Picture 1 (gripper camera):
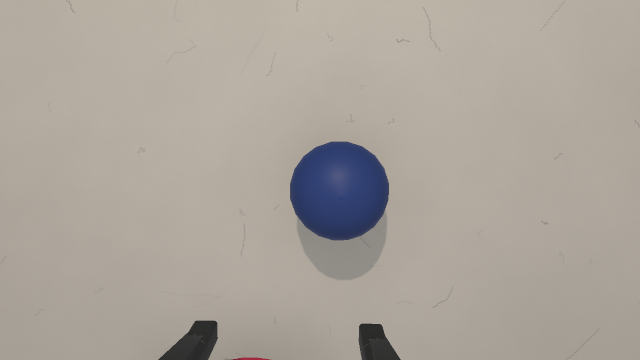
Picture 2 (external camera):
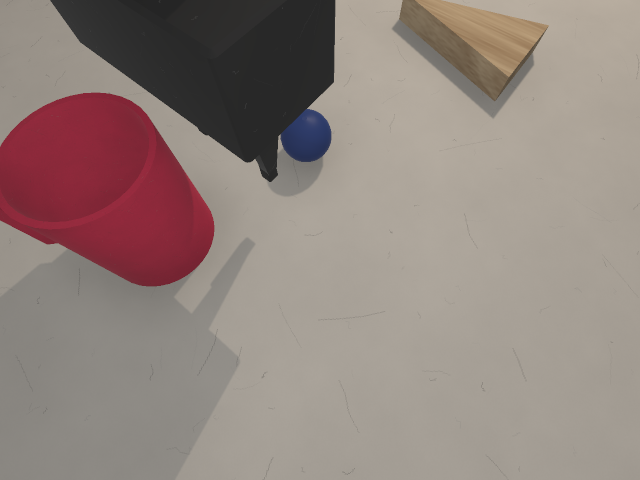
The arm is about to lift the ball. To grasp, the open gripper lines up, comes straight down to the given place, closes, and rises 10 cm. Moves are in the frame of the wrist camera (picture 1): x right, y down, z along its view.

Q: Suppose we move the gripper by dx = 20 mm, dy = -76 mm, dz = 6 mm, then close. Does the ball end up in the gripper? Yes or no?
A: No
